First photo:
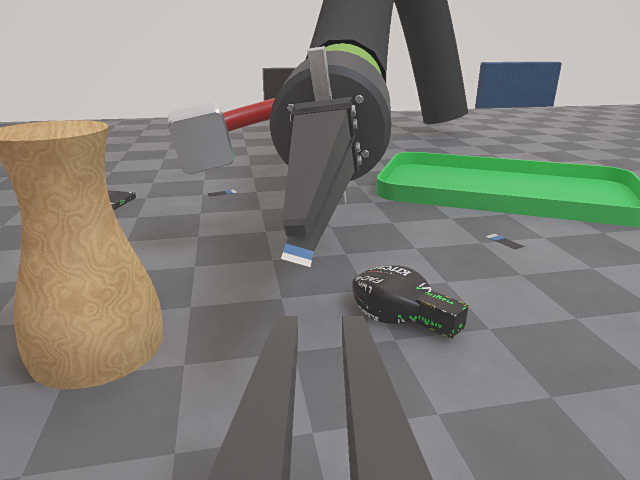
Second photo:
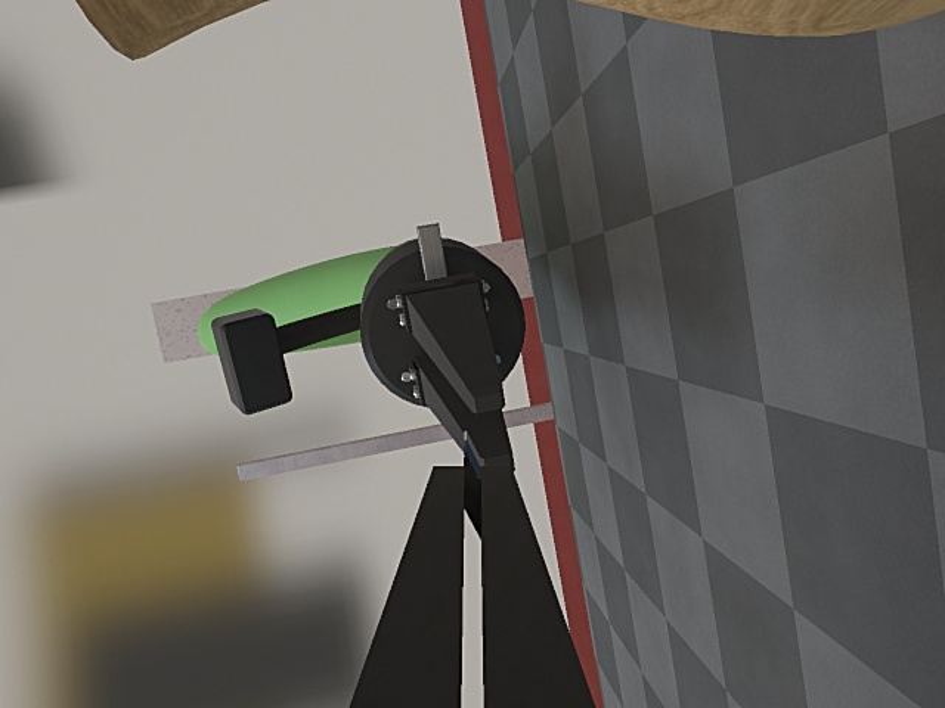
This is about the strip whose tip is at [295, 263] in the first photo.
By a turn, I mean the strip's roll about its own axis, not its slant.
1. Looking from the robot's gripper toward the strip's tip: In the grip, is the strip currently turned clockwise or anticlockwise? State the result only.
Anticlockwise
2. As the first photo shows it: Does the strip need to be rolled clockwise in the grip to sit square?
No
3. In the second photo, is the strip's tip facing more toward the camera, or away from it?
Away
